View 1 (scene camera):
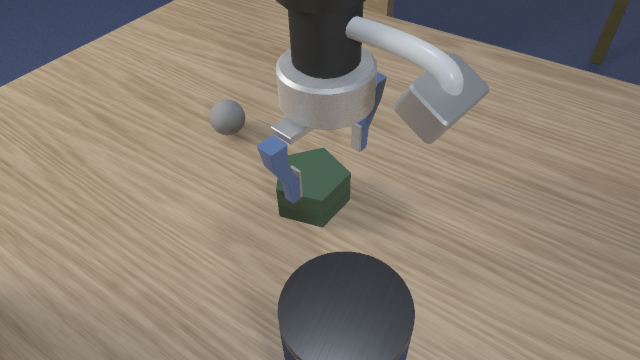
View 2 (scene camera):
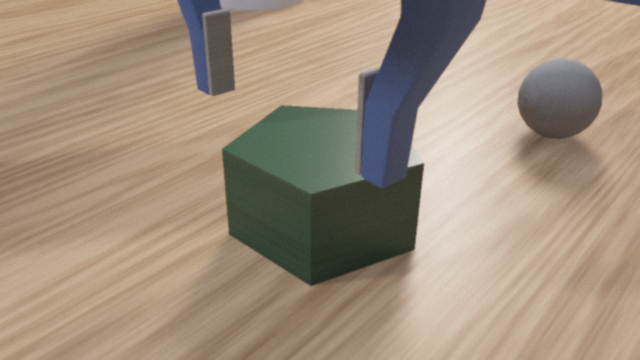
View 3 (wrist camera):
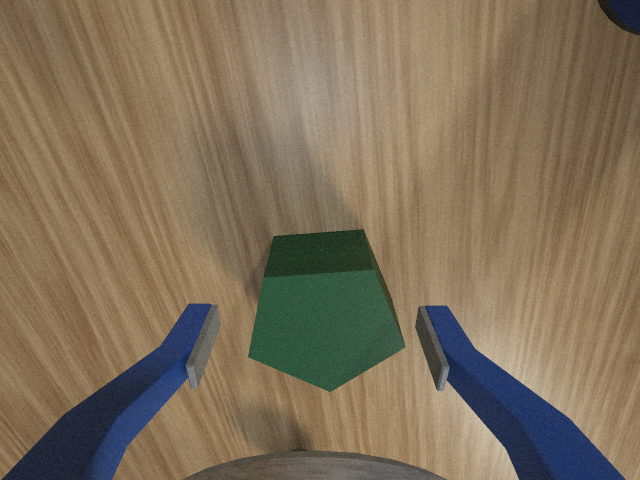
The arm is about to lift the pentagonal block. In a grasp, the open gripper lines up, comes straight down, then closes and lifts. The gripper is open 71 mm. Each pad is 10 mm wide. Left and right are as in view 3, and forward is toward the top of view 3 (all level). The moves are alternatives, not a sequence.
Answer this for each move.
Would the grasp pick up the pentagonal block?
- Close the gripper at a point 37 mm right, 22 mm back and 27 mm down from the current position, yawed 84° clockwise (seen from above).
No.
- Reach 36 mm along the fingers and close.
Yes.
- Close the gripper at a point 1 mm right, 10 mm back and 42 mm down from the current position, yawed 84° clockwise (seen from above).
No.
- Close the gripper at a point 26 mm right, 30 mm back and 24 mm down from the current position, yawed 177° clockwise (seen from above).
No.
